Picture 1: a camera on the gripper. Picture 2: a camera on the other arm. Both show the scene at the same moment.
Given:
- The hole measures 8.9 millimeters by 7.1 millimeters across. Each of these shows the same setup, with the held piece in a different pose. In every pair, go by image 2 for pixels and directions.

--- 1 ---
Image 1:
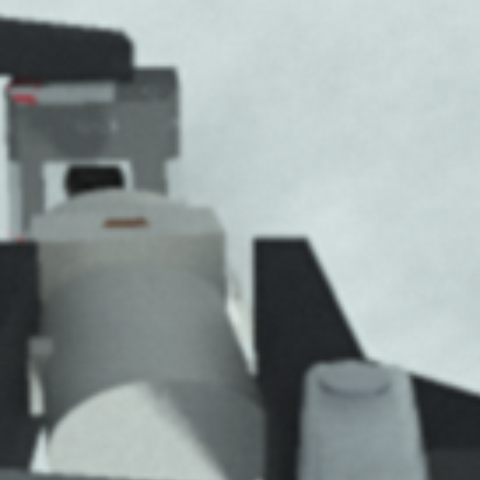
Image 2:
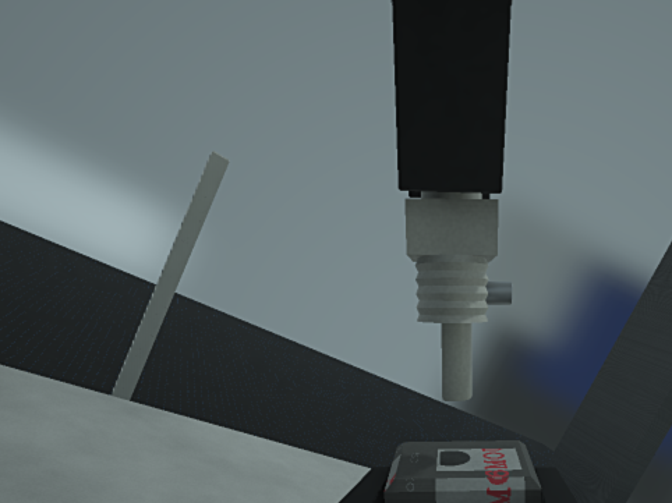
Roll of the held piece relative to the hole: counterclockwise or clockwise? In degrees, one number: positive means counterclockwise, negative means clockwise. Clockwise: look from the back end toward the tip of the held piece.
0.7

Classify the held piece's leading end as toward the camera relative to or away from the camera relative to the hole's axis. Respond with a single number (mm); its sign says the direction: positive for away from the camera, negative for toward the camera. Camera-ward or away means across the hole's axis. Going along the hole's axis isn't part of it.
2.2

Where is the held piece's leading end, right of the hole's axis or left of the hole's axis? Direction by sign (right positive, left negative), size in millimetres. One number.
0.7

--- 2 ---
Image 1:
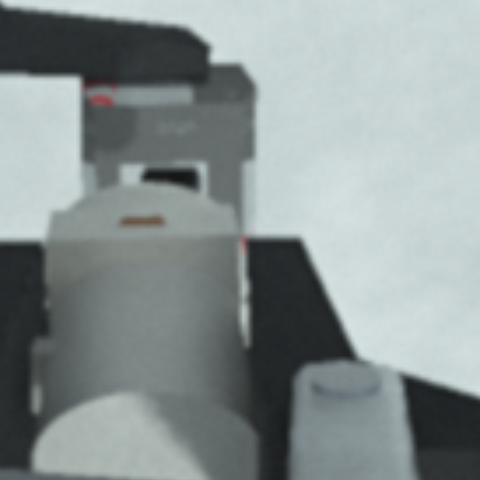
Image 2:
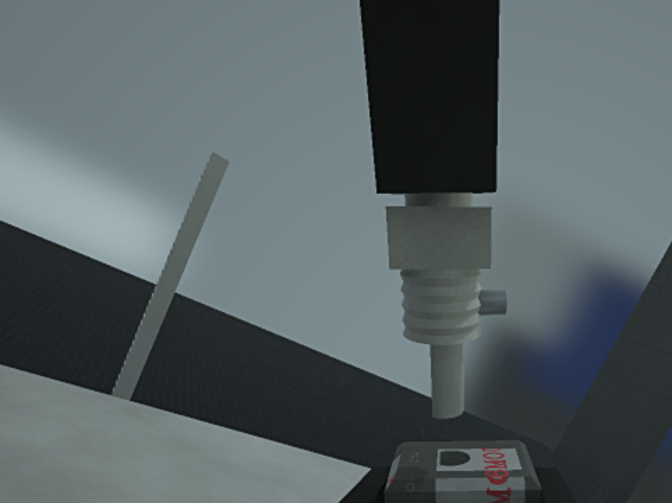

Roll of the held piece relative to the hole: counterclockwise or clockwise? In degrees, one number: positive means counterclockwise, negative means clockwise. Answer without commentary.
1.4

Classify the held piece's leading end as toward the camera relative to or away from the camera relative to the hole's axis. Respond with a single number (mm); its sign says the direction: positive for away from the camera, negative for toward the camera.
-4.5

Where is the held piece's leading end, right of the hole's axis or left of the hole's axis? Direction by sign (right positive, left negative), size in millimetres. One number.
-1.3

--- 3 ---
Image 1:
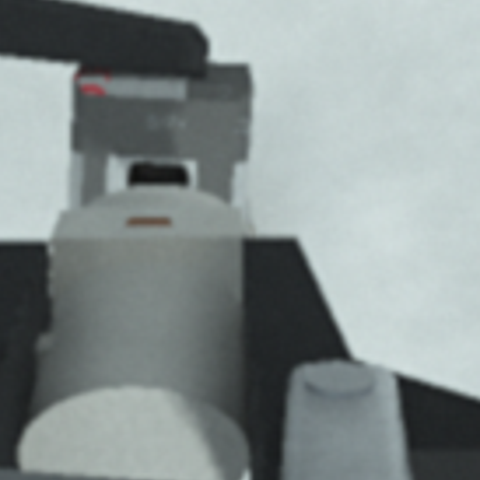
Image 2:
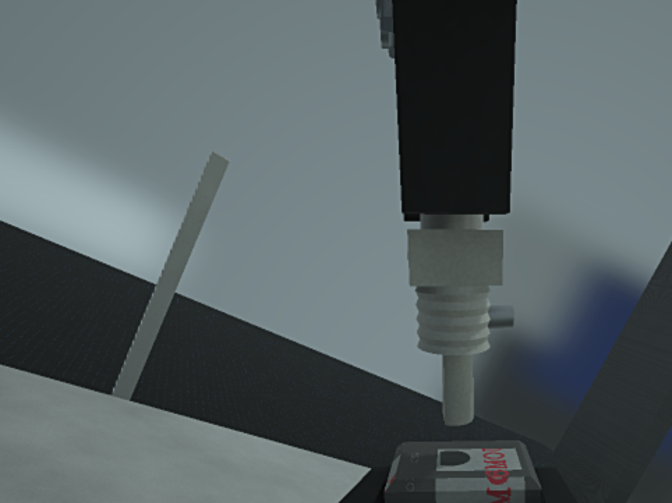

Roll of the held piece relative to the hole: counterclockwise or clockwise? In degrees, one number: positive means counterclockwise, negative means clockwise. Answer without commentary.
4.6

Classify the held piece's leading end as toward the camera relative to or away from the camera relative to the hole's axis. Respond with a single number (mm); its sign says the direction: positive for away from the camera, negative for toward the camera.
0.9

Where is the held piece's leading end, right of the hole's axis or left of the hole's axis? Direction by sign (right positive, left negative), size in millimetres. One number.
1.0

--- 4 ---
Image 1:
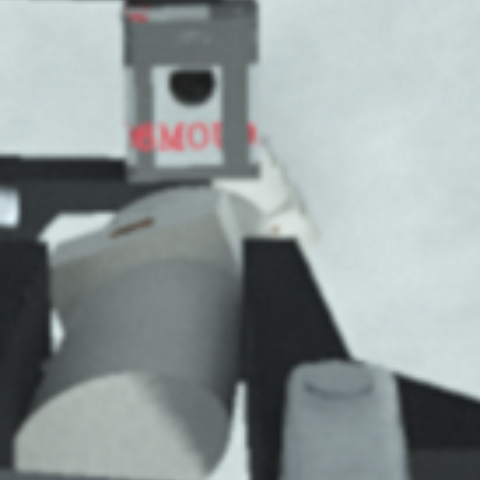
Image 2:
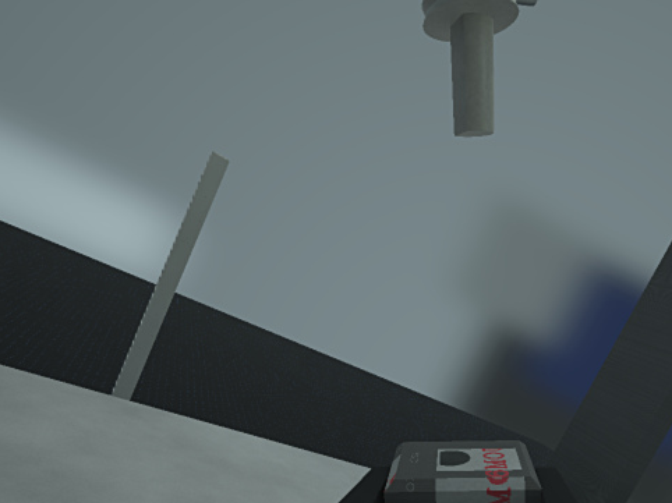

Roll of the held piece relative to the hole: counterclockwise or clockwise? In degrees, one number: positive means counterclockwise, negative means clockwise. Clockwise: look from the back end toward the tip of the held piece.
19.3

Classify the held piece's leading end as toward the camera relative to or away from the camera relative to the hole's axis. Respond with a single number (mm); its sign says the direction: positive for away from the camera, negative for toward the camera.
0.2

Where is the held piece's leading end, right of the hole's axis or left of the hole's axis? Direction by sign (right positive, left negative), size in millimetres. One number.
5.0

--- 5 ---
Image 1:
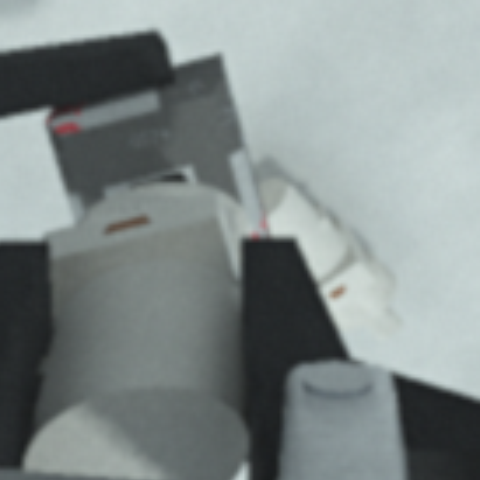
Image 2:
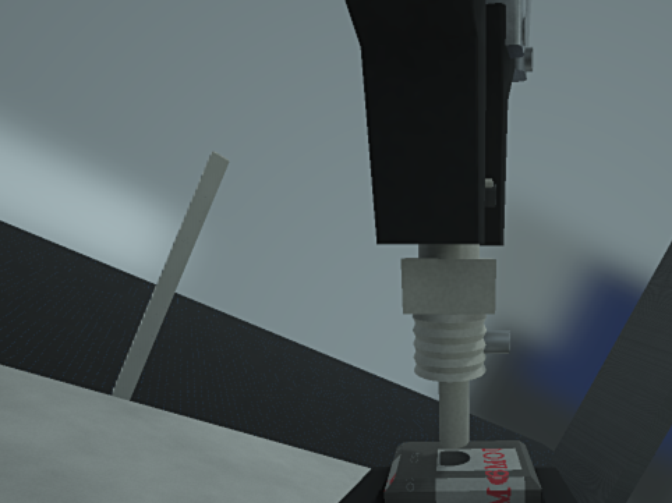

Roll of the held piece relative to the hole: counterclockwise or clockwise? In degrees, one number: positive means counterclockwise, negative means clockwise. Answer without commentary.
0.0

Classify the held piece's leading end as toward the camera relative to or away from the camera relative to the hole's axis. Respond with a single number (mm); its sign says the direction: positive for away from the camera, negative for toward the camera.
0.0

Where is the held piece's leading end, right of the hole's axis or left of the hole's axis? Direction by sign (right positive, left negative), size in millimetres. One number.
0.0
